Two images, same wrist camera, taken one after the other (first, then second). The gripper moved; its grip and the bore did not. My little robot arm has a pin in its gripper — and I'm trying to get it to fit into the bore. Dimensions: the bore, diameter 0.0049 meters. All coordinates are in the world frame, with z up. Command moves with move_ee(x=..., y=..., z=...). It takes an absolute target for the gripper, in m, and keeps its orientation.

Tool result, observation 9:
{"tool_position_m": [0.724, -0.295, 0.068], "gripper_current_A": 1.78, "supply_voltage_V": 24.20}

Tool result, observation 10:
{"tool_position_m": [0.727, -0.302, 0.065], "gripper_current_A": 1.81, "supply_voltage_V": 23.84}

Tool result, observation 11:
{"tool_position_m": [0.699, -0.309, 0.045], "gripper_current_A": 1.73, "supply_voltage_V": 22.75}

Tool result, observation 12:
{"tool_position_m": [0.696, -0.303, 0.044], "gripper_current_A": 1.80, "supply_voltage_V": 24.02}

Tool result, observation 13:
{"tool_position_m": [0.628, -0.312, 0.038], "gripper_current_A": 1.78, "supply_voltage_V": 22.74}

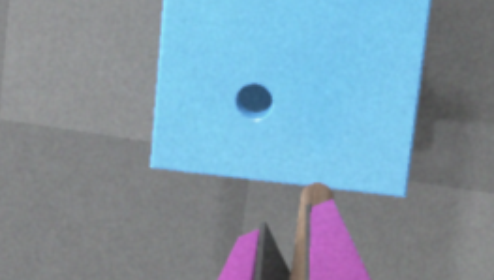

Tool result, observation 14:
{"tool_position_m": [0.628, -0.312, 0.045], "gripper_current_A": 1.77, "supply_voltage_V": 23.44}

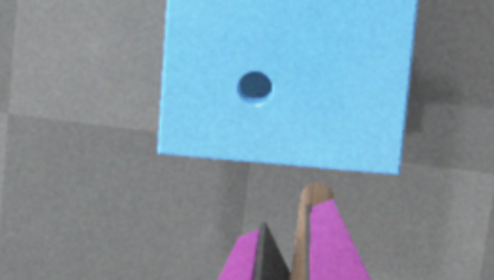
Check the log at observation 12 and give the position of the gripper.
[0.696, -0.303, 0.044]
